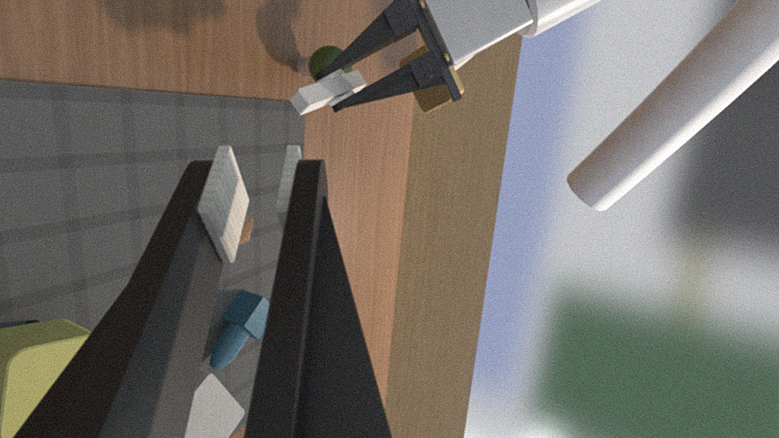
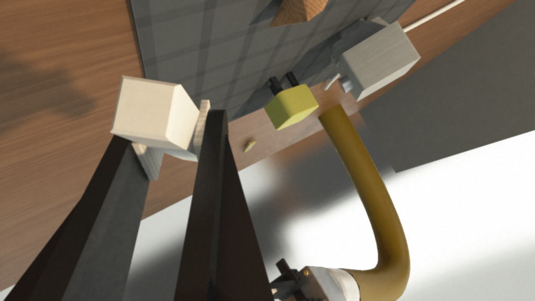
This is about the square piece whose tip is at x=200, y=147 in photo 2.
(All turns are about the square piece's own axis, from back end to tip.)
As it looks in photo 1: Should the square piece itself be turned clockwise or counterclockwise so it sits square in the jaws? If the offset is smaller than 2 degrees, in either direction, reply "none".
Clockwise

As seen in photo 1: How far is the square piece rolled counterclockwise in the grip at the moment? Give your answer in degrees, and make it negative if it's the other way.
+9

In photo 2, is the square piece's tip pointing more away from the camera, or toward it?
Away

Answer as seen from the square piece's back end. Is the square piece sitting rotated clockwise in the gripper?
Yes

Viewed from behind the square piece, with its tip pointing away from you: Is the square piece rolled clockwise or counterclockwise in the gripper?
Clockwise
